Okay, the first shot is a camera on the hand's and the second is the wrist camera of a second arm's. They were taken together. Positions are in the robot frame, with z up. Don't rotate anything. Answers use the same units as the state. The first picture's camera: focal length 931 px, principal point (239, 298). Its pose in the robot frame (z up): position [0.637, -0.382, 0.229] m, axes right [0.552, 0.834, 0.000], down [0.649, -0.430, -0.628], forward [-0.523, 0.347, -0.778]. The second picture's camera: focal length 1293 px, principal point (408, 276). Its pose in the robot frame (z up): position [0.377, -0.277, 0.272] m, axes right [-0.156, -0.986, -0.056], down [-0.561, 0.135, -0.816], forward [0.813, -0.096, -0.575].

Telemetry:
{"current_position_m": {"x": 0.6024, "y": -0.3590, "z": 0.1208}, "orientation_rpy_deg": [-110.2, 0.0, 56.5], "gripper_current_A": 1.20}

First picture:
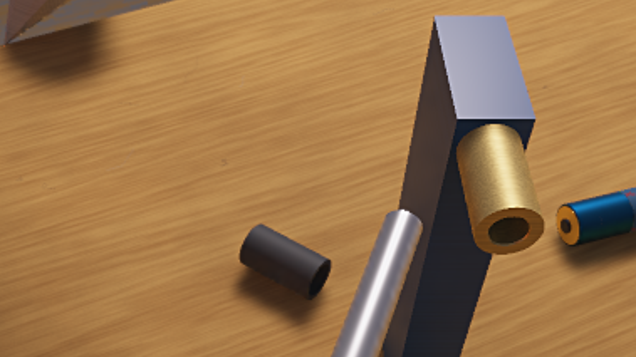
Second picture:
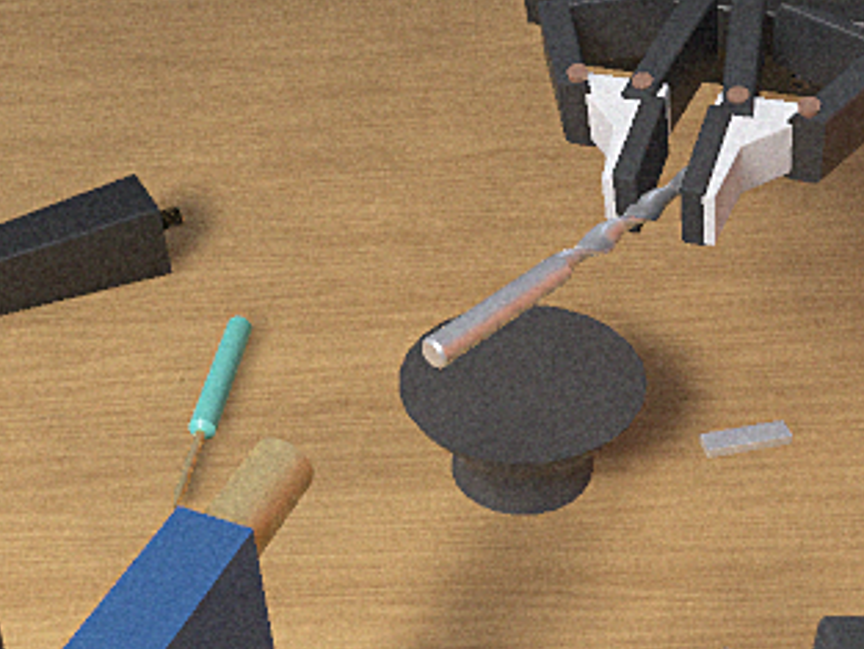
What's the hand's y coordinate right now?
-0.3590 m
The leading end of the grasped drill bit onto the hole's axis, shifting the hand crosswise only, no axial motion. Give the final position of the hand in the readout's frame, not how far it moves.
{"x": 0.6161, "y": -0.3383, "z": 0.0998}
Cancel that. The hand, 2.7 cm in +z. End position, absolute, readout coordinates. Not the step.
{"x": 0.6024, "y": -0.3590, "z": 0.1478}
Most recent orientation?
[-110.2, 0.0, 56.5]
